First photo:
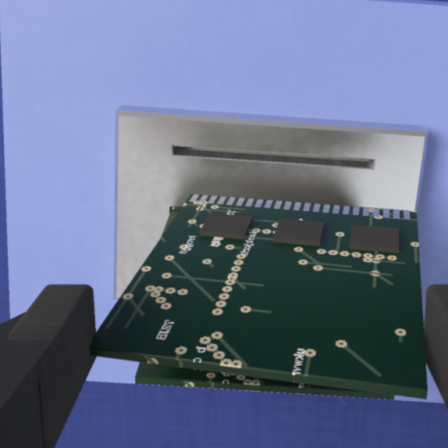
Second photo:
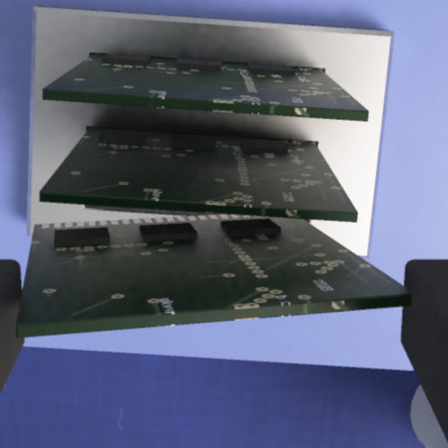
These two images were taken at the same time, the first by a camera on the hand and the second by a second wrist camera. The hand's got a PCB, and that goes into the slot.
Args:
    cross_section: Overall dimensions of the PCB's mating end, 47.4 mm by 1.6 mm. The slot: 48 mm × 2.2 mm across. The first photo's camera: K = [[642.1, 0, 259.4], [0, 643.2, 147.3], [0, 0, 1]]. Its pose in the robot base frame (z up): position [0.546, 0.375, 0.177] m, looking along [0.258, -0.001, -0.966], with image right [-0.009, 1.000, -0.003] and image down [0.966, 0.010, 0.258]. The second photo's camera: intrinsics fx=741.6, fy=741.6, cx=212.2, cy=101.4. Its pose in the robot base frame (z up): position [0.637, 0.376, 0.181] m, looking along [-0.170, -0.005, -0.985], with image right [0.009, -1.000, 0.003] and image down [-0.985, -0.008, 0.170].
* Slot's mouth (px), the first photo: (273, 157)
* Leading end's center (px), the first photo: (300, 205)
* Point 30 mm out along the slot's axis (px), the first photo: (276, 200)
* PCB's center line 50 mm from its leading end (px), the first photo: (250, 365)
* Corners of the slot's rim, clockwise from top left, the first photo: (172, 146), (374, 159), (373, 168), (172, 155)
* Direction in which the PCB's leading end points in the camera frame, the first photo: [0.19, -0.36, 0.91]
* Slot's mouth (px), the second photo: (197, 210)
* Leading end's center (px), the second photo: (166, 221)
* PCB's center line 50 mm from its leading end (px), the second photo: (223, 311)
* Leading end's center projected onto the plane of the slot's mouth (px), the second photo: (172, 189)
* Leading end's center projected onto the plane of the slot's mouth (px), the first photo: (295, 175)
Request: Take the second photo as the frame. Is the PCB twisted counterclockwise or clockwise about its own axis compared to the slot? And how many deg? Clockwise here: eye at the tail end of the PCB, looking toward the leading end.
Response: Counterclockwise, 4°
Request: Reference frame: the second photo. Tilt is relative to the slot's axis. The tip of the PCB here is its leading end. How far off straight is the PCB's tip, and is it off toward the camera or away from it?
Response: 8°, away from the camera
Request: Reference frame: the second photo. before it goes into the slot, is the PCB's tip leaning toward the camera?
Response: no
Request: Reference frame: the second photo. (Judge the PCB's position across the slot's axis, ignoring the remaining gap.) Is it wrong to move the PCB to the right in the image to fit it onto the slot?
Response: No
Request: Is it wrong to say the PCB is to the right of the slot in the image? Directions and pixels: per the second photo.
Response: Yes
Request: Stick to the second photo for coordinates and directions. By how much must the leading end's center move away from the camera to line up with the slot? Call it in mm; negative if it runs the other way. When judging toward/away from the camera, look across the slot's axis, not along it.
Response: 3.9
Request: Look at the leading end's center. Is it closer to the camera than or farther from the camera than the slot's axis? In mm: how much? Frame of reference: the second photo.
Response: Closer, 3.9 mm
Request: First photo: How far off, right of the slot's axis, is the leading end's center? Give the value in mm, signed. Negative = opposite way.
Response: 4.7
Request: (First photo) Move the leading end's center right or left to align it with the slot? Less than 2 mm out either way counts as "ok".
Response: Left
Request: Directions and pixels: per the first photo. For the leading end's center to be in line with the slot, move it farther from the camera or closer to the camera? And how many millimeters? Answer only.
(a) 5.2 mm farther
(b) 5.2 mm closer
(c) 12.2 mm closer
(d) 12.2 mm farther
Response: b
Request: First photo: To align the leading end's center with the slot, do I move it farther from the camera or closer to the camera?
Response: Closer
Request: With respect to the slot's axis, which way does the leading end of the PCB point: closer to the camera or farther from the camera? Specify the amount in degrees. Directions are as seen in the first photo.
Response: Closer, 5°
